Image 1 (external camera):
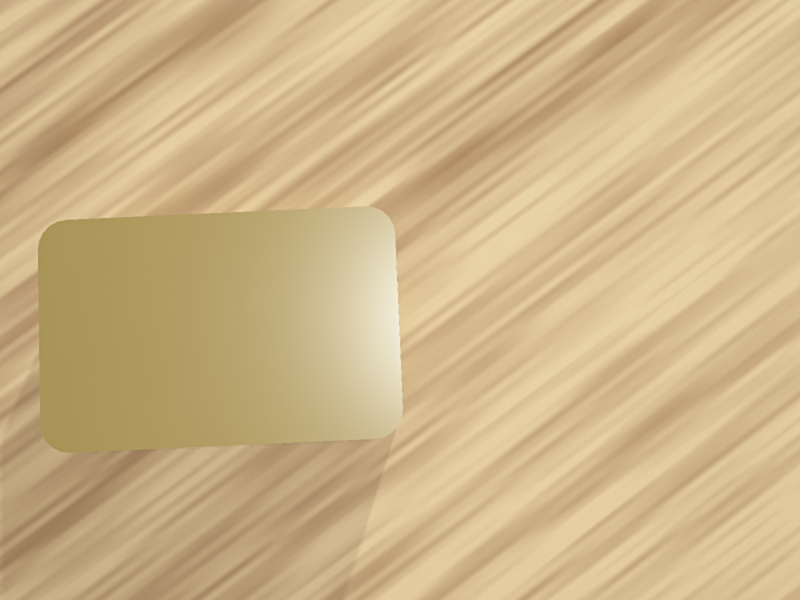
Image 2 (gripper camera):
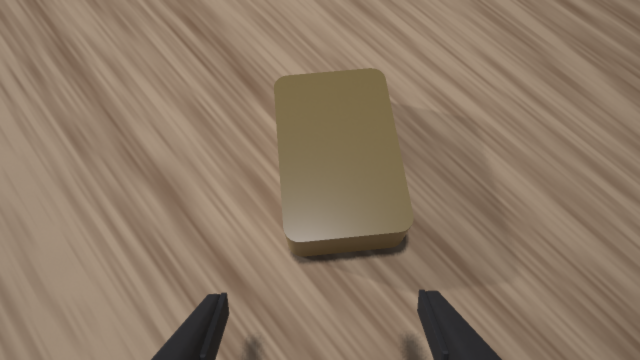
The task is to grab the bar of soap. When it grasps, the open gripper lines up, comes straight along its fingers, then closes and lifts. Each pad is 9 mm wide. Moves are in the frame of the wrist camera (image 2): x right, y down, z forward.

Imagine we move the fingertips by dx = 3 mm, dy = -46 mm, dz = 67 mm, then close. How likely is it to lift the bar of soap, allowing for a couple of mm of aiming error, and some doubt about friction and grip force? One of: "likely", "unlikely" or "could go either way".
unlikely

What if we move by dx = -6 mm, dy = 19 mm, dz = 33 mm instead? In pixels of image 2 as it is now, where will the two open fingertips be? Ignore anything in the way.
(232, 326) and (383, 323)

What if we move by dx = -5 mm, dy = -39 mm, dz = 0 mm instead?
(211, 183) and (400, 180)
